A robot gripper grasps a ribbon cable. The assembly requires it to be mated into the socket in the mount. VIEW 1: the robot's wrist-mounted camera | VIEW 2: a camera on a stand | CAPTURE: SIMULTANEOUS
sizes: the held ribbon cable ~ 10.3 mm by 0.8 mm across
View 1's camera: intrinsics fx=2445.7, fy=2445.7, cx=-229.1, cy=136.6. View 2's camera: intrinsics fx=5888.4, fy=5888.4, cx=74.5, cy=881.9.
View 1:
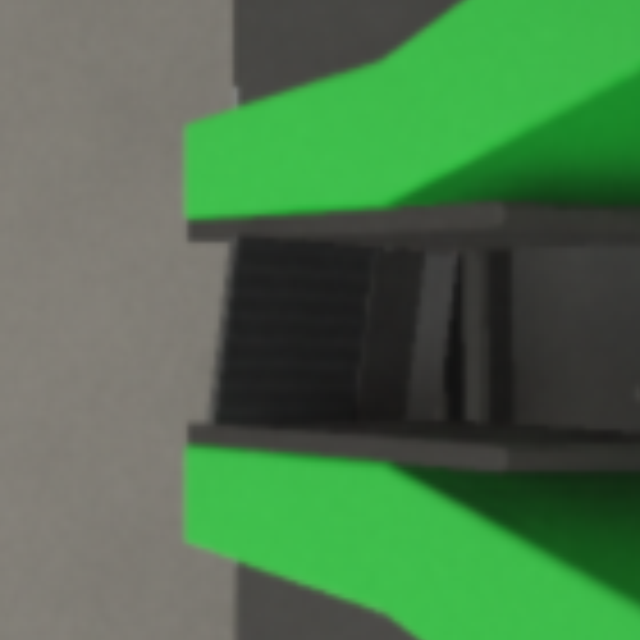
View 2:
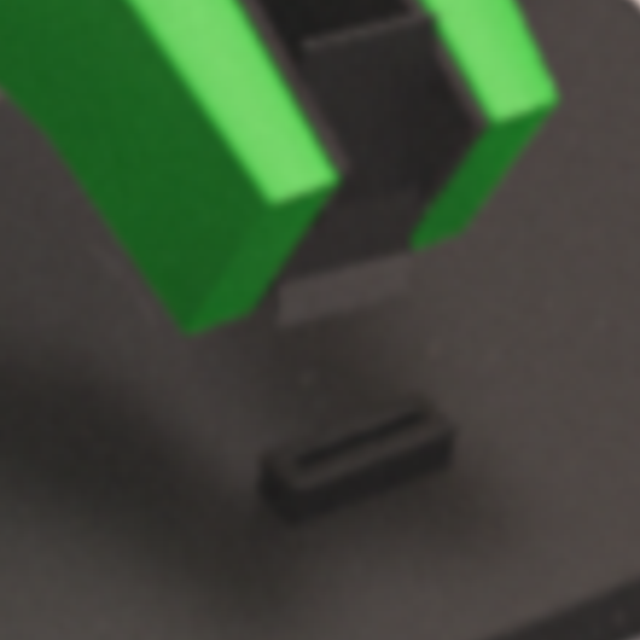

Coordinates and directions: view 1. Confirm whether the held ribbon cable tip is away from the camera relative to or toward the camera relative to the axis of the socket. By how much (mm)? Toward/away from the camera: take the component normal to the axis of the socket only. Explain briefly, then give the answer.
View 1: tip at (441, 337), socket at (451, 339)
View 2: tip at (338, 307), socket at (359, 436)
Let g be the gap along the axis, d the offset away from view 1's camera, and s the offset downward in view 1
s ≈ -0.1 mm
In view 1 it looks 0.6 mm out along the axis: 0.44 g + 0.9 d = 0.6
In view 2 it looks 8.9 mm out along the axis: 0.76 g - 0.5 d + 0.41 s = 8.9
Solving: g = 9.2 mm, d = -3.8 mm
Final answer: Toward, 3.8 mm
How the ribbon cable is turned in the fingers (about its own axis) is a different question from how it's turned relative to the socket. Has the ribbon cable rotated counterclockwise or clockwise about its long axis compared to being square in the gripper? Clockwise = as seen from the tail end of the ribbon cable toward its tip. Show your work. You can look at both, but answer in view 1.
Across its tip, its midline runs from (430, 420) to (451, 254)
Square in the fingers, that would run from (441, 421) to (440, 253)
So it's rolled about 8° clockwise
Final answer: Clockwise
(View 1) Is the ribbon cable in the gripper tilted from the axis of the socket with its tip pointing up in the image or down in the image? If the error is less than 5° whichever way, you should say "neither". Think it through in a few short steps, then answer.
Tip at (441, 337)
20 mm back along its center line: (271, 331)
If it were straight, that would be at (276, 335)
The difference has a component of 4.4 px up in the image
At about 18.03 px/mm, that's 4.4 / 18.03 = 0.2 mm
Its tail end leans asin(0.2 / 20) = 1° that way, so its tip points down in the image
Final answer: neither
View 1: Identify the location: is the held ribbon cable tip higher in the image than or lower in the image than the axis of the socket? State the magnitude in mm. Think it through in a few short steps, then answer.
Tip at (441, 337), socket at (451, 339)
Gap along the axis ≈ 9.3 mm
Pushed straight in, it lands at (506, 338)
Its miss has a component of 2.2 px up in the image
Scale that way ≈ 15.42 px/mm
Offset = 2.2 / 15.42 = 0.1 mm
Final answer: Higher, 0.1 mm
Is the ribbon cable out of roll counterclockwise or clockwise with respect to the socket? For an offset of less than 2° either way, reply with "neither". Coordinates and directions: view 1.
Clockwise
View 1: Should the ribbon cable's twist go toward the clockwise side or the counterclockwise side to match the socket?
counterclockwise
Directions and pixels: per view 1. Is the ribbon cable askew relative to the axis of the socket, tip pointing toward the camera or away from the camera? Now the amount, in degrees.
Toward, 1°
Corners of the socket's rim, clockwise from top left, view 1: (441, 256), (460, 256), (461, 423), (442, 423)
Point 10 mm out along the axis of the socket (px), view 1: (378, 339)
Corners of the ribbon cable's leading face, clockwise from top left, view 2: (271, 321), (401, 287), (405, 293), (276, 328)
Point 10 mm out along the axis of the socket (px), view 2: (372, 329)
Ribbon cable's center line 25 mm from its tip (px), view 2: (371, 29)
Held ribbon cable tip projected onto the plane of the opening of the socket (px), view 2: (327, 406)
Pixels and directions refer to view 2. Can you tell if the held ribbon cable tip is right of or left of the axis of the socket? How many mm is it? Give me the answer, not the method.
Left, 2.5 mm
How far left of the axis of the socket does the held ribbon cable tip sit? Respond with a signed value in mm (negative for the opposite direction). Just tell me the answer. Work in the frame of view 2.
2.5
